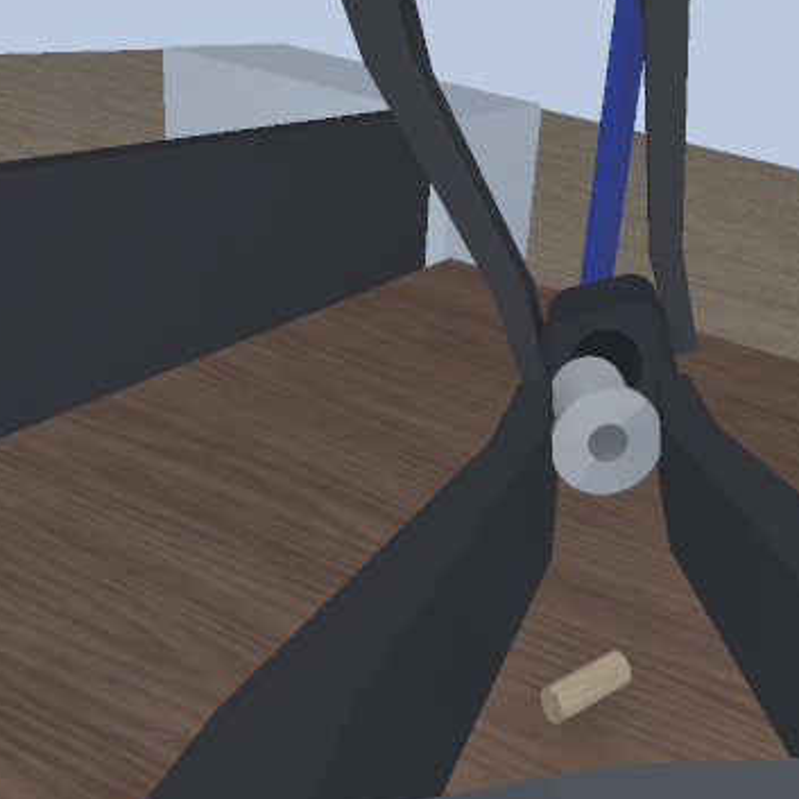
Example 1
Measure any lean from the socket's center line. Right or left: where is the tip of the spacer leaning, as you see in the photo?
left
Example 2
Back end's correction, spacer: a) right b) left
b
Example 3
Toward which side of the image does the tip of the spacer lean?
Left
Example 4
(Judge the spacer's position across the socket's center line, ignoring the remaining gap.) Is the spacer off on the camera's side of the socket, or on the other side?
the camera's side
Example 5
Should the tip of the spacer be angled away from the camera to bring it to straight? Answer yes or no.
yes
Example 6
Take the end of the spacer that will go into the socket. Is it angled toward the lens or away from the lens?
Toward the lens
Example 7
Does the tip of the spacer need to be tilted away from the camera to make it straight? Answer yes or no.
yes
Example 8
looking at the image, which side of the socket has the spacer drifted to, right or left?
left
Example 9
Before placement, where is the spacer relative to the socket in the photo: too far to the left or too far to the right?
It's too far to the left.
